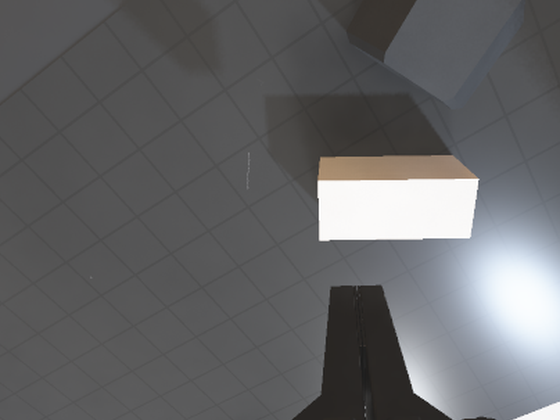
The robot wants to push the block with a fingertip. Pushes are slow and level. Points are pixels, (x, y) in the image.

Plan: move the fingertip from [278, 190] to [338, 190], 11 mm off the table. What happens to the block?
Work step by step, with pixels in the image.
In the image, it goes mostly right.
The center of mass is at [390, 195]. Projected to the push's height, it's at [388, 189].
The push's line passes through the center of mass.
Pushing right, through the center of mass, slides it with almost no turn.
Answer: It slides along with almost no turn.
